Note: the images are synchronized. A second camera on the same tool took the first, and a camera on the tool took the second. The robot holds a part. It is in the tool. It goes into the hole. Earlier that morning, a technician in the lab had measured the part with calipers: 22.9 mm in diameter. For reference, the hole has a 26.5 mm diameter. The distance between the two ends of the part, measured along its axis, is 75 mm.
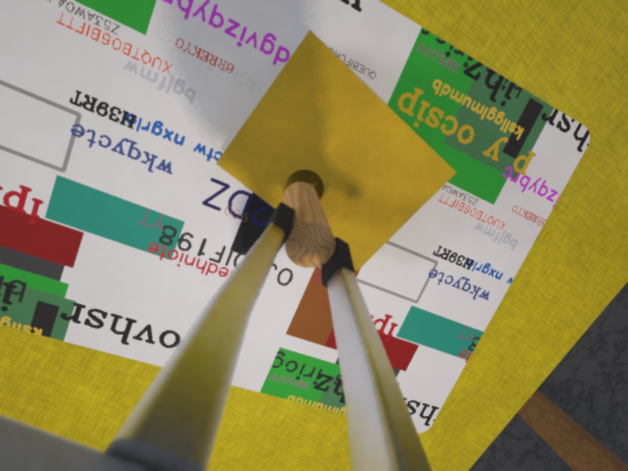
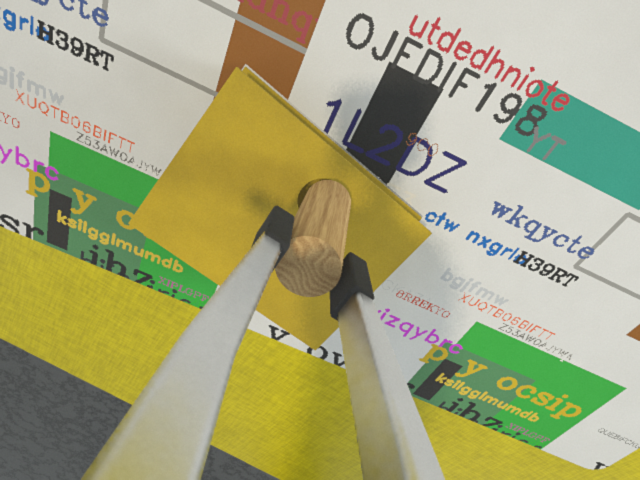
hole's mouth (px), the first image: [304, 188]
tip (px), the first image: [300, 198]
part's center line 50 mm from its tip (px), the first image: [306, 226]
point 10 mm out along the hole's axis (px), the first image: [304, 192]
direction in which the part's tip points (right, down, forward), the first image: [-0.11, -0.40, 0.91]
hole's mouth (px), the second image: [322, 203]
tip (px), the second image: [327, 202]
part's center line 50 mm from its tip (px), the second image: [316, 240]
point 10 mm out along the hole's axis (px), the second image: [322, 209]
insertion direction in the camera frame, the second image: [-0.01, -0.41, 0.91]
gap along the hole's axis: 11 mm
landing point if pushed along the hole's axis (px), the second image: [327, 196]
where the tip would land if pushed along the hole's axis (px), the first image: [300, 194]
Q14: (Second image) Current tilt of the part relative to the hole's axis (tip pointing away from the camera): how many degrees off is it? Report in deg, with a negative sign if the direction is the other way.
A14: 0
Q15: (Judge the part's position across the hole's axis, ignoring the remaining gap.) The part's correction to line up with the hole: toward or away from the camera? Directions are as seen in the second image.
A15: Away
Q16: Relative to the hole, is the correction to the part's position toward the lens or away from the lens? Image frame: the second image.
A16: Away from the lens
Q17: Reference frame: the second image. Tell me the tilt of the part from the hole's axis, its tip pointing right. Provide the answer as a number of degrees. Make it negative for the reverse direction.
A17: 6
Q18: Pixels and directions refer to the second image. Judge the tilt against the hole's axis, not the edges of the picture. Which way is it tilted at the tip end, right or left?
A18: right
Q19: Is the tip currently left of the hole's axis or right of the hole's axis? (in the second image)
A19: right
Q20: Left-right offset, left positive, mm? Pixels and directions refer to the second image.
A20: -3 mm
